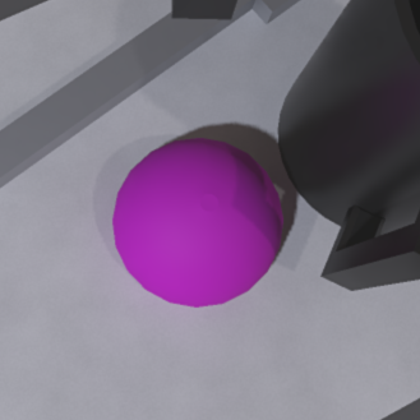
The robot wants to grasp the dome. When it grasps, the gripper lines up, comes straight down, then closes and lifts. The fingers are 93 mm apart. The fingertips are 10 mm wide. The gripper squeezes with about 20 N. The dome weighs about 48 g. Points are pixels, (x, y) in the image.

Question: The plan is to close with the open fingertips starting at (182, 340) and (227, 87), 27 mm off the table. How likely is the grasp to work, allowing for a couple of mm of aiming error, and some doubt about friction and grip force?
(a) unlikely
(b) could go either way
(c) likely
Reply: a
